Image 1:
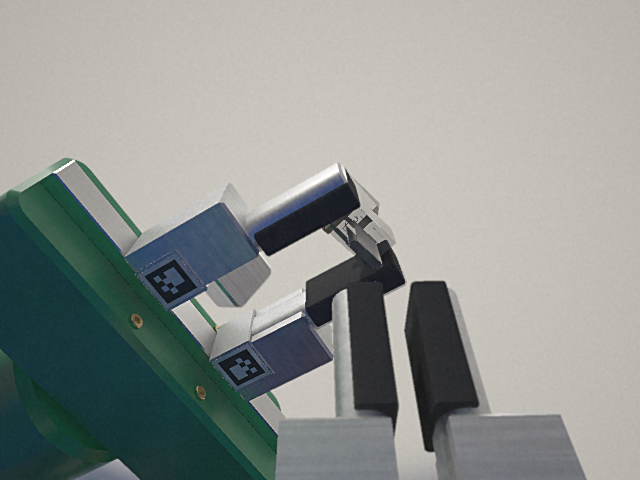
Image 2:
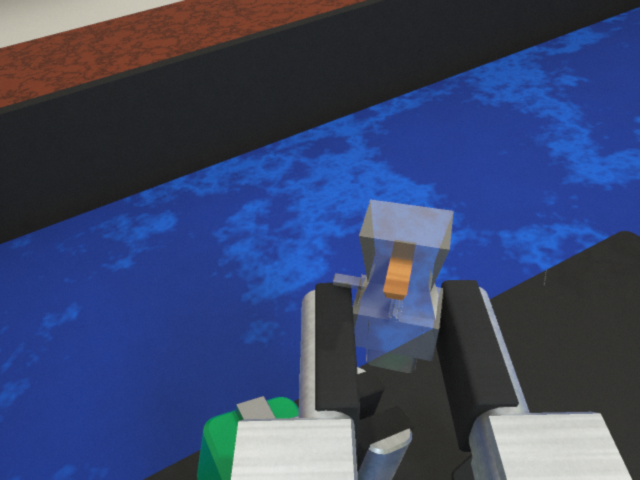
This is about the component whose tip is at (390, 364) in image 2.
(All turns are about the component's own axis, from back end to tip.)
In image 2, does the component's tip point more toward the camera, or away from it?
away
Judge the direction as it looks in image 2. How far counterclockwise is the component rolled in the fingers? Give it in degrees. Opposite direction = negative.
-15
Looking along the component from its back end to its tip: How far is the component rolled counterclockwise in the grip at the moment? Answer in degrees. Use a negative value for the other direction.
-15
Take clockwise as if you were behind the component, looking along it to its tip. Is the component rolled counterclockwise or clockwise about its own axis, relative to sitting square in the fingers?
clockwise
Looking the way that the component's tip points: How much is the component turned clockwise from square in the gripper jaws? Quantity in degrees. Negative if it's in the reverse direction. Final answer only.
15
